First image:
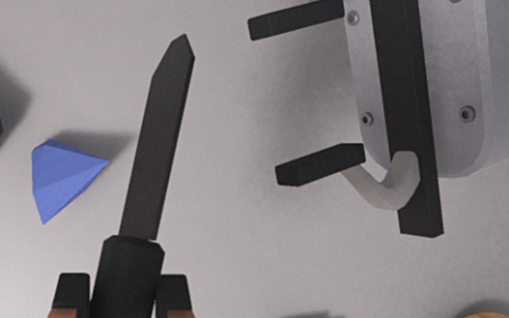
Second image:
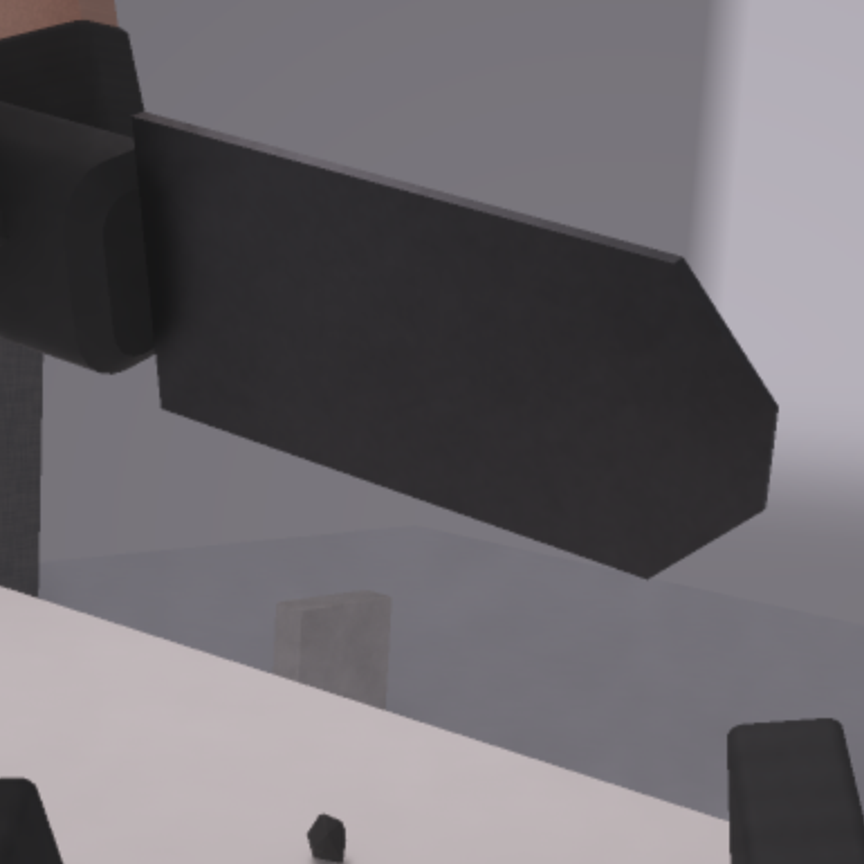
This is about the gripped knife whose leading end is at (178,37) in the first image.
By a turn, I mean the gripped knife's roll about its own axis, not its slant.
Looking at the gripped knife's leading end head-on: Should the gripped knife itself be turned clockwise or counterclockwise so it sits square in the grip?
clockwise
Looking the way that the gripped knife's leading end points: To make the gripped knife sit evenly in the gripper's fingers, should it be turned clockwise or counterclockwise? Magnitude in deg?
counterclockwise, 21°
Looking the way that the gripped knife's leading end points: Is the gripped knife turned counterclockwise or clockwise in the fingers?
clockwise
